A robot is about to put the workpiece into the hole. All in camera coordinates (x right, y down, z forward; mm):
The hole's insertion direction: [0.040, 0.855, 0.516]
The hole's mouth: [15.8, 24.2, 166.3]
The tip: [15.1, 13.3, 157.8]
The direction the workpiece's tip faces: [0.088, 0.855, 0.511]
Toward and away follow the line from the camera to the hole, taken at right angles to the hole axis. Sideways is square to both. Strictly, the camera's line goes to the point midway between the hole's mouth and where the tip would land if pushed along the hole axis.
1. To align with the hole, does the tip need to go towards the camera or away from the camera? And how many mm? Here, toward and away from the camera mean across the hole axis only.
2 mm away

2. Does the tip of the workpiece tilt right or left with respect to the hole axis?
Right

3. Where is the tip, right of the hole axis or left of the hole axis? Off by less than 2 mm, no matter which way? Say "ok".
ok
